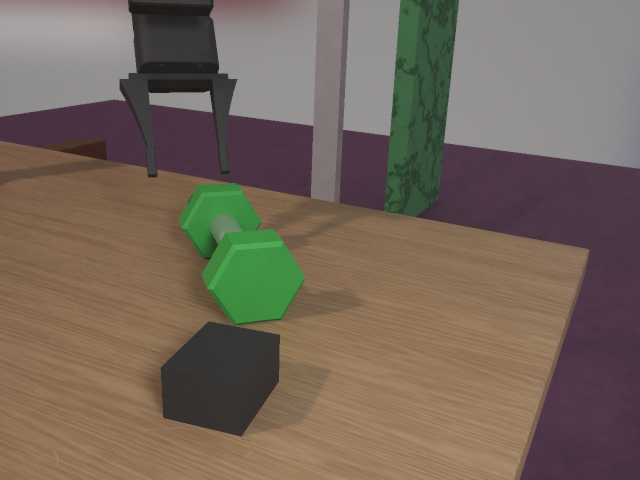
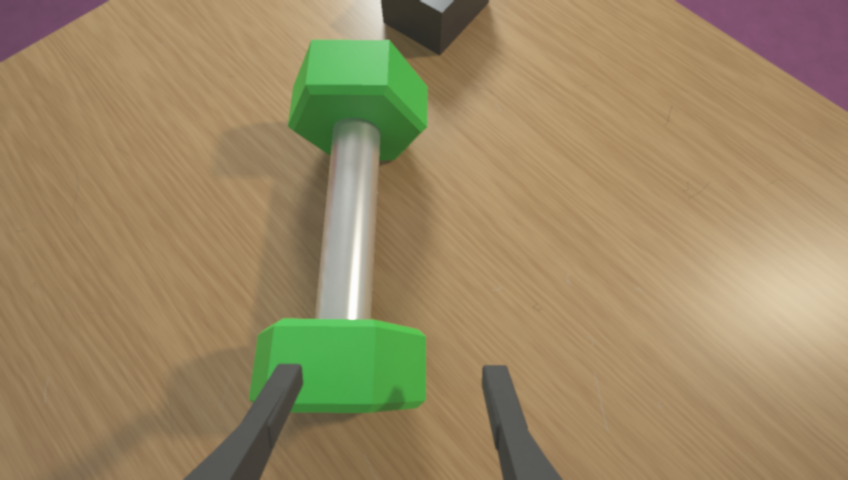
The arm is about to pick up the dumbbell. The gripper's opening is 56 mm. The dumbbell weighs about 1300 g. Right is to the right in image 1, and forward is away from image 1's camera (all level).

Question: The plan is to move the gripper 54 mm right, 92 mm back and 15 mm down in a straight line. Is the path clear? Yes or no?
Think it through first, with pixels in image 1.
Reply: Path of the gripper's tip: [189, 174] to [238, 227]
Height above the table: 76 mm to 60 mm
Nothing is in the way.
Answer: Yes
